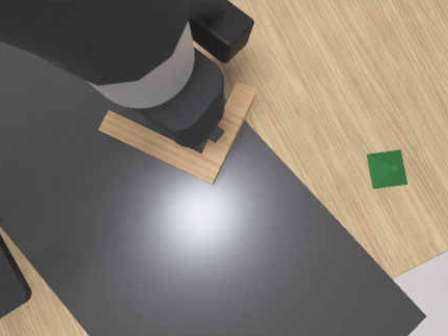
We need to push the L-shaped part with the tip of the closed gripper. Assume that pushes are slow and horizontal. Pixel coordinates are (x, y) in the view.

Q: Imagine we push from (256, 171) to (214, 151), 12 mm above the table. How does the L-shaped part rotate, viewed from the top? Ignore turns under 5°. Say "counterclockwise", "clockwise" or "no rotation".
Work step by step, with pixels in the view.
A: In the view, it goes mostly left.
The center of mass is at (189, 139).
The push's line passes through the center of mass.
Pushing left, through the center of mass, slides it with almost no turn.
Answer: no rotation
